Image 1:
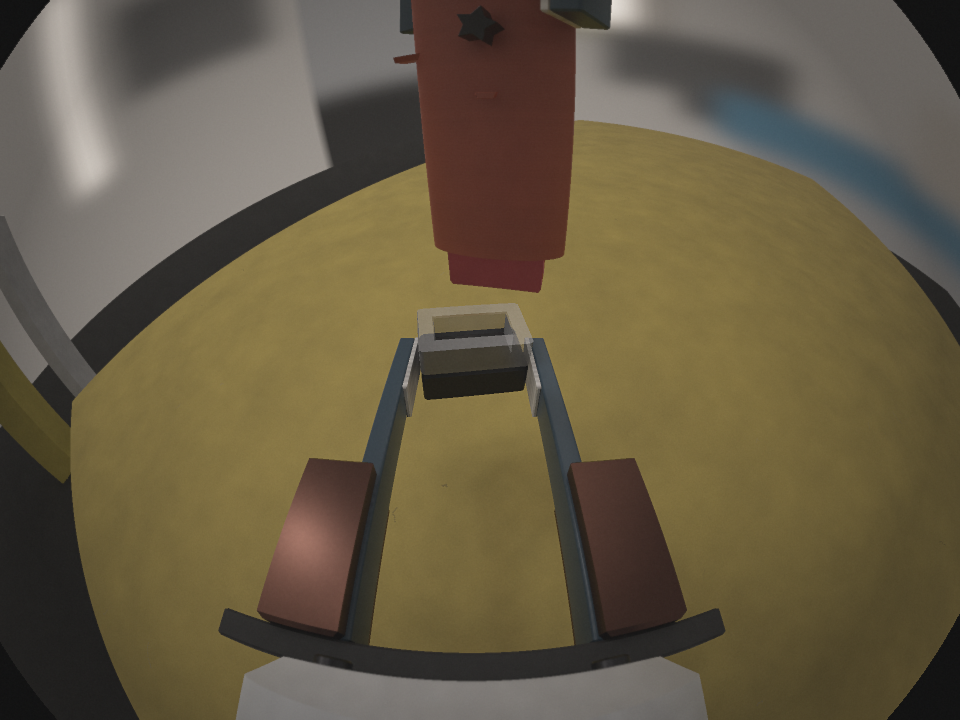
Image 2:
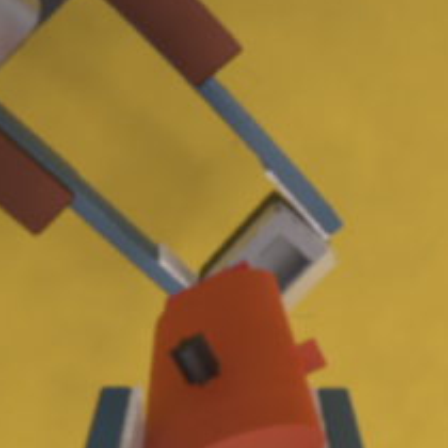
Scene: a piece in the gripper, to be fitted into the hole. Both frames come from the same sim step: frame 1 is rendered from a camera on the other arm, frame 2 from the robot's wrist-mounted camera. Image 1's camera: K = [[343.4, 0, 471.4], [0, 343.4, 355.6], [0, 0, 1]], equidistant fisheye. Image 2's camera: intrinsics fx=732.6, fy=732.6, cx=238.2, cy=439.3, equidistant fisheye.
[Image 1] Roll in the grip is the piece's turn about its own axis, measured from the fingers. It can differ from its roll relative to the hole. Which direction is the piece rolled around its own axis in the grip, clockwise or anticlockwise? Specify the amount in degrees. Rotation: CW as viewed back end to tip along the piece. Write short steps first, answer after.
Across its tip, its midline runs from (457, 275) to (539, 284)
Square in the fingers, that would run from (466, 267) to (533, 293)
So it's rolled about 27° anticlockwise
So: Anticlockwise, 27°
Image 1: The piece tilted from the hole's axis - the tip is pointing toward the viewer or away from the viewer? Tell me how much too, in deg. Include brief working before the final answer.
If it were straight, the piece would be seen about 60° from end-on
It's seen about 59° from end-on
Its back end leans 60 - 59 = 1° toward the viewer, so its tip points away from the viewer
So: Away, 1°
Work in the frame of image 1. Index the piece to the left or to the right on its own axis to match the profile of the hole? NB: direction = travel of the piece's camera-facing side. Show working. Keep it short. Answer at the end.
Across its tip, its midline runs from (457, 275) to (539, 284)
Matched to the hole, that would run from (456, 284) to (538, 275)
So it's rolled about 23° to the left
So: Right
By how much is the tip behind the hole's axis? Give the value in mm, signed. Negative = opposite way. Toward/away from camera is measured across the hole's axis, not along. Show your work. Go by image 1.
Image 1: tip at (498, 279), hole at (472, 325)
Image 2: tip at (213, 292), hole at (265, 280)
Let g be the gap along the axis, d the offset away from image 1's camera, and s the offset to the right in image 1
s ≈ 6.4 mm
In image 1 it looks 11.5 mm out along the axis: 0.79 g + 0.61 d - 0.02 s = 11.5
In image 2 it looks -12.9 mm across the axis (right is positive): 0.5 d - 0.87 s = -12.9
Solving: g = 26.0 mm, d = -14.7 mm
So: -14.7
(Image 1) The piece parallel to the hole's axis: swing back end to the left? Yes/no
No
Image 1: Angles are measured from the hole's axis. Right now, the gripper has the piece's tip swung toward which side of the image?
Right
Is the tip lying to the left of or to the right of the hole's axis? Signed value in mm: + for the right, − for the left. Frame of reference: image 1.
6.4
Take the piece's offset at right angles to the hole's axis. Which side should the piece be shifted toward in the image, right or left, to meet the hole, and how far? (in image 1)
Left, 6.4 mm
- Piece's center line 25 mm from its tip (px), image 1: (496, 180)
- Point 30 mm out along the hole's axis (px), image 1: (475, 239)
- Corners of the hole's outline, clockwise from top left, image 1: (433, 317), (505, 312), (513, 333), (435, 339)
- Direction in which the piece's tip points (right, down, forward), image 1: [0.05, 0.72, 0.69]
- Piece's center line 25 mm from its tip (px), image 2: (216, 333)
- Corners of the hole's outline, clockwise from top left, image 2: (280, 236), (311, 262), (251, 322), (220, 298)
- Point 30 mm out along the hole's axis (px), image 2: (271, 327)
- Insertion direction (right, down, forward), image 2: [-0.01, -0.57, 0.82]
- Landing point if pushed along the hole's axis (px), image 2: (214, 254)
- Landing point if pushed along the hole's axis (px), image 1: (491, 356)
